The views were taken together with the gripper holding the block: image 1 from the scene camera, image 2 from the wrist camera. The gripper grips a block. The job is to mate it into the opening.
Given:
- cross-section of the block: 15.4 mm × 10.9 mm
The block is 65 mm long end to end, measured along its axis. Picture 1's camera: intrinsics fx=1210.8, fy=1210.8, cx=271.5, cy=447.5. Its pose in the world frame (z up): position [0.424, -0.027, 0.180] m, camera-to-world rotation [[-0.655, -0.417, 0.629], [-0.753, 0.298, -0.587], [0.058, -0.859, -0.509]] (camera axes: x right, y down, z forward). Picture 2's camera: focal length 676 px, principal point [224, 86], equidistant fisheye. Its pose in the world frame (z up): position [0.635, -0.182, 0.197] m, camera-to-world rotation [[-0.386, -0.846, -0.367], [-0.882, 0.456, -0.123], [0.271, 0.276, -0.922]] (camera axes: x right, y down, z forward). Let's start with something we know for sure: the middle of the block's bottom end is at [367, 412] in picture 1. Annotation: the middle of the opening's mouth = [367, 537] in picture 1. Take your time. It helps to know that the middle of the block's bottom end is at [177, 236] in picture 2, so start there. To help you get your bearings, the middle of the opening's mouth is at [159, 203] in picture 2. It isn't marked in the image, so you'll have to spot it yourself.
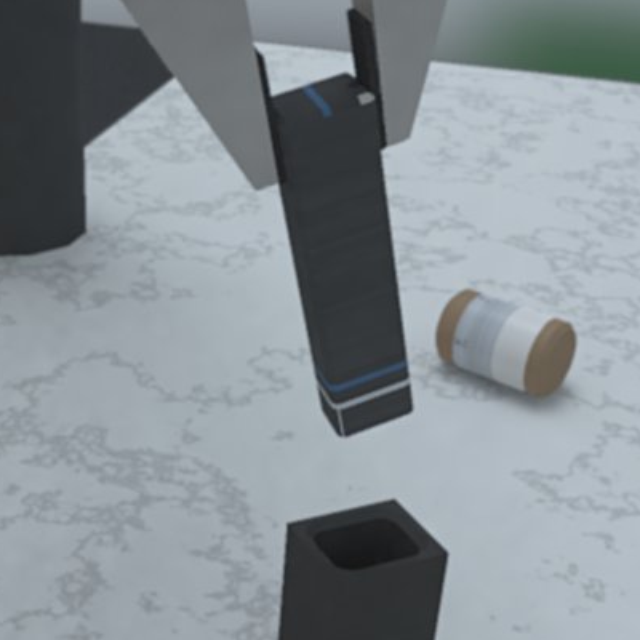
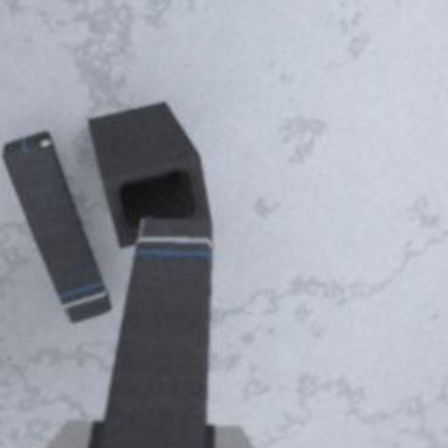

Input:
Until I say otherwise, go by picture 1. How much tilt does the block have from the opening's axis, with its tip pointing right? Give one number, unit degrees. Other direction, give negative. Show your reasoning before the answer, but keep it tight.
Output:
Tip at [367, 412]
50 mm back along its center line: [330, 179]
If it were straight, that would be at [397, 150]
The difference has a component of 61.0 px left
At about 6.11 px/mm, that's 61.0 / 6.11 = 10.0 mm
Its back end leans asin(10.0 / 50) = 12° that way, so its tip points right
Answer: 12

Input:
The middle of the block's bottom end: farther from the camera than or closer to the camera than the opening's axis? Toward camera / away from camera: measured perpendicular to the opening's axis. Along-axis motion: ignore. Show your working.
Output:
Picture 1: tip at [367, 412], opening at [367, 537]
Picture 2: tip at [177, 236], opening at [159, 203]
Let g be the gap along the axis, d the offset away from picture 1's camera, and s the offset to the right in picture 1
s ≈ -2.6 mm
In picture 1 it looks 23.3 mm out along the axis: 0.82 g + 0.57 d = 23.3
In picture 2 it looks 8.2 mm out along the axis: 0.47 g - 0.64 d + 0.6 s = 8.2
Solving: g = 25.8 mm, d = 3.7 mm
Answer: Farther

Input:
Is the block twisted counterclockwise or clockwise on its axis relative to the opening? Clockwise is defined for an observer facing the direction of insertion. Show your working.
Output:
Across its tip, its midline runs from [334, 424] to [400, 400]
Matched to the opening, that would run from [336, 427] to [398, 397]
So it's rolled about 7° clockwise
Answer: Clockwise

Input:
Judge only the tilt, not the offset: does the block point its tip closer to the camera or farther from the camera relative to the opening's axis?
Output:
Farther

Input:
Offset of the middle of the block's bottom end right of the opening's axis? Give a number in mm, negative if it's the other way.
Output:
-2.6

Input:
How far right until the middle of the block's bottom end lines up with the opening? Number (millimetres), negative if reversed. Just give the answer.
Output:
2.6
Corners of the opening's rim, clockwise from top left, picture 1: [307, 528], [389, 509], [427, 547], [342, 568]
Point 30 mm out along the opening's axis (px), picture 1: [383, 403]
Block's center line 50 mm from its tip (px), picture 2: [157, 420]
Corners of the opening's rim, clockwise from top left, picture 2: [117, 187], [190, 169], [199, 218], [129, 236]
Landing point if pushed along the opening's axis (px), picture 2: [155, 187]
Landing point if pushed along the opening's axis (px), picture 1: [355, 525]
